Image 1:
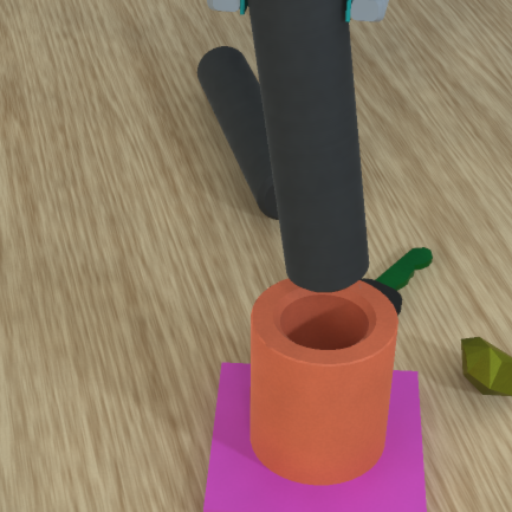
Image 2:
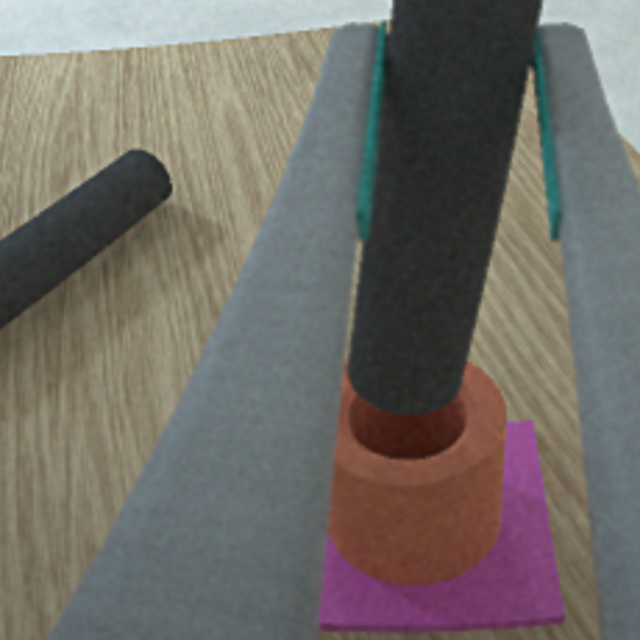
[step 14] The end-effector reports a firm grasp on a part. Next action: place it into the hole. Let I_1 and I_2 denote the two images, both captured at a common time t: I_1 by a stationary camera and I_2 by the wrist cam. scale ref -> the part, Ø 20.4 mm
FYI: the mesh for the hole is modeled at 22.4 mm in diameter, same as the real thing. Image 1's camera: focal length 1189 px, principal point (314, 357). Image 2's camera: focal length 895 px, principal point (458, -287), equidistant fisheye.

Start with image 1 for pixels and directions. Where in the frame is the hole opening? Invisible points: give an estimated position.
(324, 316)
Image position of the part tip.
(328, 272)
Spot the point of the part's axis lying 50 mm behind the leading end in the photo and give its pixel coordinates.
(307, 88)
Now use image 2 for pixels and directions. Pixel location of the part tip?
(403, 380)
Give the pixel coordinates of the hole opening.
(407, 411)
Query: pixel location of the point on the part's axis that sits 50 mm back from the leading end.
(439, 170)
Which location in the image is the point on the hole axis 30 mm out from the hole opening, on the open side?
(401, 307)
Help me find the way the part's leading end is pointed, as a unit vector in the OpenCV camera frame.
[-0.14, 0.98, 0.11]
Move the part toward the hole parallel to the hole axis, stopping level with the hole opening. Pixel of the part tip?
(405, 419)
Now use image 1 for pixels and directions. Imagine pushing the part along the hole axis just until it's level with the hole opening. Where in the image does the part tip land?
(325, 311)
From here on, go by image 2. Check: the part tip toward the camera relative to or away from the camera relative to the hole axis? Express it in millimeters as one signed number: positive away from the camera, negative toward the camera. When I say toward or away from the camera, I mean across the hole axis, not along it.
-2.0
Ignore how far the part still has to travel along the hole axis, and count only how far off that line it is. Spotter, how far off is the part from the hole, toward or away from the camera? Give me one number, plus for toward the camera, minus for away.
+2.0 mm
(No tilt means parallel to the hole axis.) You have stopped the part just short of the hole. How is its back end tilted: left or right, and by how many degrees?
Right, 8°
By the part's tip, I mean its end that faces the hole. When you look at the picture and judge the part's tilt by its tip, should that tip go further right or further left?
The tip should go further right.
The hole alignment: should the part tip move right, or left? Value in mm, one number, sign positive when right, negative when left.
0.3
